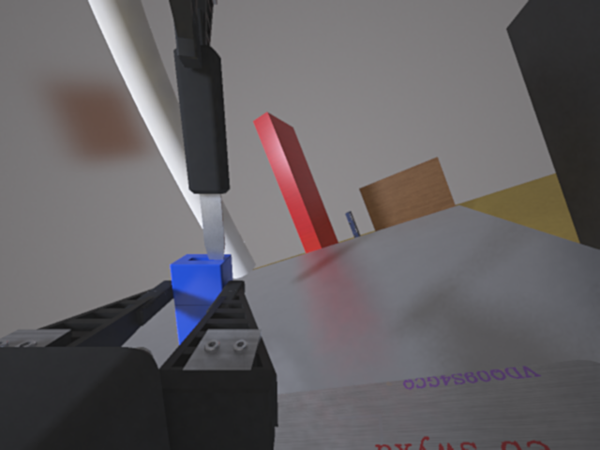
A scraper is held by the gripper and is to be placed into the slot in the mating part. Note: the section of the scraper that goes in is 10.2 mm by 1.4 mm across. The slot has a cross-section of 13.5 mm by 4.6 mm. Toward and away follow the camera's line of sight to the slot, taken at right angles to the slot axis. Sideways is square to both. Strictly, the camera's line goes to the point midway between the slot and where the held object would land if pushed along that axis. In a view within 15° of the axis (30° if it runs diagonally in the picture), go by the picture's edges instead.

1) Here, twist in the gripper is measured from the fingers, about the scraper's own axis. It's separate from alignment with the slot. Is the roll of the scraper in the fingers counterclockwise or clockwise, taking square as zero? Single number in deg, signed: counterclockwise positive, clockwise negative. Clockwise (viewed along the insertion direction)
-15
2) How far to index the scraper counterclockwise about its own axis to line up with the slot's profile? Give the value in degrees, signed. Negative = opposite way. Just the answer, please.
2
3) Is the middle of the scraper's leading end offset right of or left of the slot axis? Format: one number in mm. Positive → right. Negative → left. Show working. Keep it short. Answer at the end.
Leading end at (216, 259), slot at (202, 258)
Gap along the axis ≈ 0.2 mm
Pushed straight in, it lands at (216, 259)
Its miss has a component of 13.4 px right
Scale that way ≈ 2.08 px/mm
Offset = 13.4 / 2.08 = 6.4 mm
So: 6.4
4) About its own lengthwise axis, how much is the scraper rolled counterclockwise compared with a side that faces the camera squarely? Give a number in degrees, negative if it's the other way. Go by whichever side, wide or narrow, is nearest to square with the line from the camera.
-24
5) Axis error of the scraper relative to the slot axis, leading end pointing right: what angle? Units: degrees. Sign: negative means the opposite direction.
1
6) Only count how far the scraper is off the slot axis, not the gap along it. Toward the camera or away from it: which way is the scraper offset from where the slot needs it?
Toward
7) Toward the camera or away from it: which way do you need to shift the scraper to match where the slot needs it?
Away
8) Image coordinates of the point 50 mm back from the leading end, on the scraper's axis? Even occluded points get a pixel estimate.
(207, 159)
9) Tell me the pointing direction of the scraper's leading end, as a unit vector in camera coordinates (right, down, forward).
[0.00, 0.98, 0.22]
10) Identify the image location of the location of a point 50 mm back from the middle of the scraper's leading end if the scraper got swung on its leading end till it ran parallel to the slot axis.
(208, 159)
